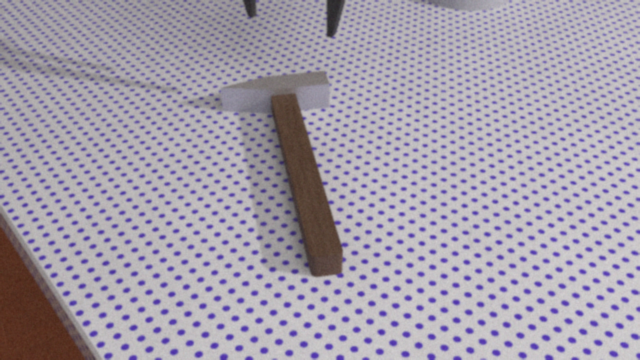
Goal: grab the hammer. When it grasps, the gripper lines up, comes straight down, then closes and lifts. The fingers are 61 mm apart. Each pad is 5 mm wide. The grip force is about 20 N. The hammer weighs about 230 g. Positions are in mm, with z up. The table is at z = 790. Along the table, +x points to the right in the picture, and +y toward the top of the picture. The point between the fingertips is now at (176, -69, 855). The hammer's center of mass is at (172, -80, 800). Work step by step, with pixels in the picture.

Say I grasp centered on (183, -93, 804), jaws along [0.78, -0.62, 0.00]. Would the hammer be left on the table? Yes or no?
Open fingertips: (270, 92) and (336, 119)
Their height above the table: 14 mm
Way in: a finger hits the hammer at (267, 87).
Answer: Yes
